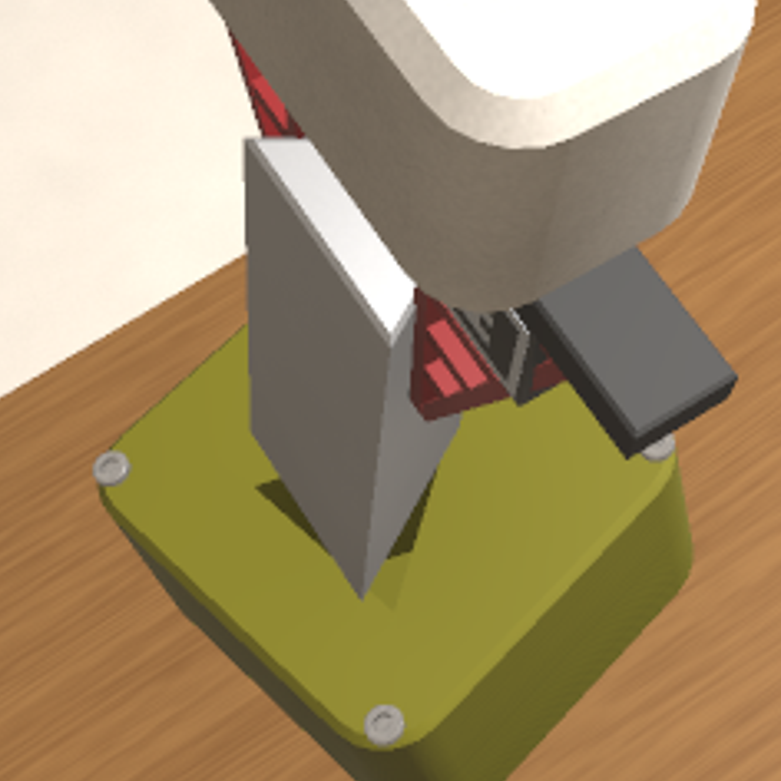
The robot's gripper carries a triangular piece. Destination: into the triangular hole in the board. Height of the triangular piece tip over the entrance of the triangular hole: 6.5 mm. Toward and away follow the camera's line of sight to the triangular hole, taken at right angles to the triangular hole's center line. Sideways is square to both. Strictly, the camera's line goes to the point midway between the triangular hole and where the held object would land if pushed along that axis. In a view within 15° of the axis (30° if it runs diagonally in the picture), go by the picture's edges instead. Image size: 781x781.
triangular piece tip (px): (357, 486)
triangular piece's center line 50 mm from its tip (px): (371, 346)
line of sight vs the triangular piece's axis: 23.0°
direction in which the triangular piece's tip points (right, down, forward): [-0.15, 0.52, 0.84]
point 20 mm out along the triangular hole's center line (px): (338, 447)
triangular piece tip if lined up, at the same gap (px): (357, 486)
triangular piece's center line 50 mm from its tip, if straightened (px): (279, 324)
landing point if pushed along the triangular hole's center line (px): (366, 504)

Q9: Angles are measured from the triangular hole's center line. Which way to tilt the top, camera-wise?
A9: Away from the camera.

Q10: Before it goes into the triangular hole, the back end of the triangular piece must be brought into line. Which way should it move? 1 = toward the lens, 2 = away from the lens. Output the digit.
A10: 2

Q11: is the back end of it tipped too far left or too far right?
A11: right

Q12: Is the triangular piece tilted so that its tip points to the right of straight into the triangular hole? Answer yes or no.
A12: no

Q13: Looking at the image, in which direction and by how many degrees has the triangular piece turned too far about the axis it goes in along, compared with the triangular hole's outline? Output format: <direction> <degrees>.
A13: clockwise 11.6

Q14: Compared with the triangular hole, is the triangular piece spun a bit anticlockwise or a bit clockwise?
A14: clockwise
